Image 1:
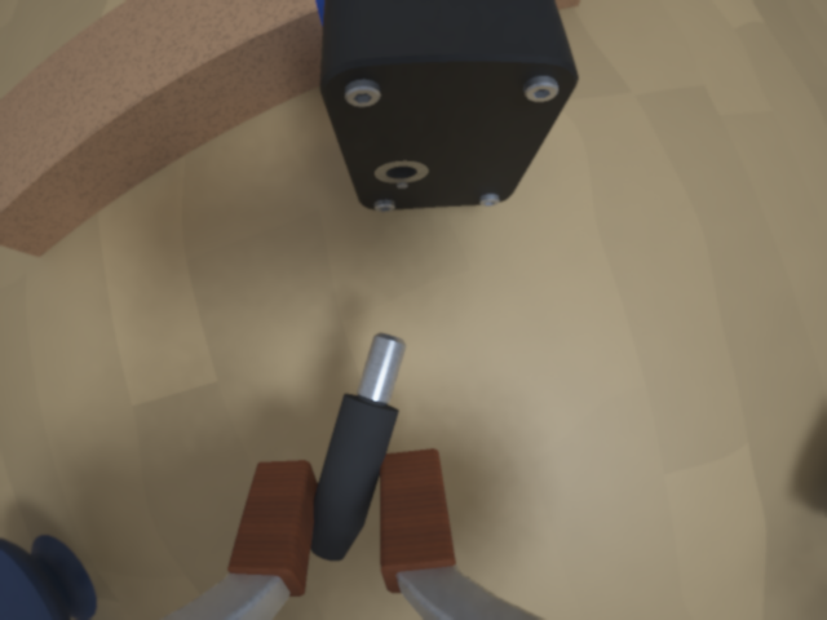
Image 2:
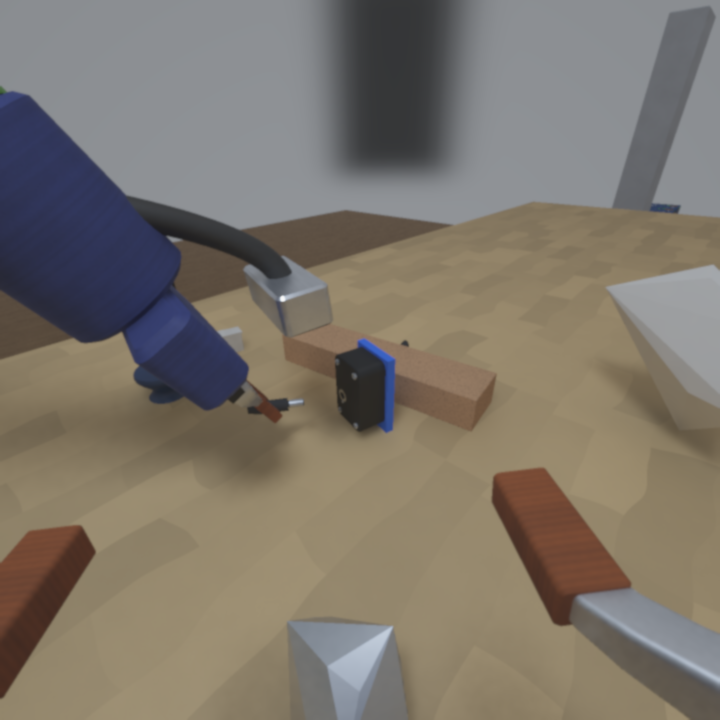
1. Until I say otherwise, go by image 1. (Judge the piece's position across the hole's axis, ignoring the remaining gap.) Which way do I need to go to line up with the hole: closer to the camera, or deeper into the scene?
Deeper into the scene.
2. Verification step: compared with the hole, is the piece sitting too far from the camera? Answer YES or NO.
NO
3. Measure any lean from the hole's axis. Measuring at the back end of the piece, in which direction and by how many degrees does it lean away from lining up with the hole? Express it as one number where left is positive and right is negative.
+21°
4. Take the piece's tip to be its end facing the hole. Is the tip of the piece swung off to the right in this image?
Yes.
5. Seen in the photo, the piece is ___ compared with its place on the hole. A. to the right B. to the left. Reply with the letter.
B
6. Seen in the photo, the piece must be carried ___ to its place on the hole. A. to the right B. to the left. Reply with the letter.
A
